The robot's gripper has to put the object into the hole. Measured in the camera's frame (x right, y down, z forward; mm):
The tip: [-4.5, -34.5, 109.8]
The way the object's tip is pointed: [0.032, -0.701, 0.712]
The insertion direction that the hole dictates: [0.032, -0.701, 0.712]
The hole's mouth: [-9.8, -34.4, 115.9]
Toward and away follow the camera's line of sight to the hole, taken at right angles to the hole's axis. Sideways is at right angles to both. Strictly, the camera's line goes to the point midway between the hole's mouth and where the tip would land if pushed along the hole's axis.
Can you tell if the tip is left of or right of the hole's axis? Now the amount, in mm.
4.5 mm right

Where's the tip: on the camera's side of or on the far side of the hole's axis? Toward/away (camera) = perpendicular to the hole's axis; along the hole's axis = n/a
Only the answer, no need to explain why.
camera's side

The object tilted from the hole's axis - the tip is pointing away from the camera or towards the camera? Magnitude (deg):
0°
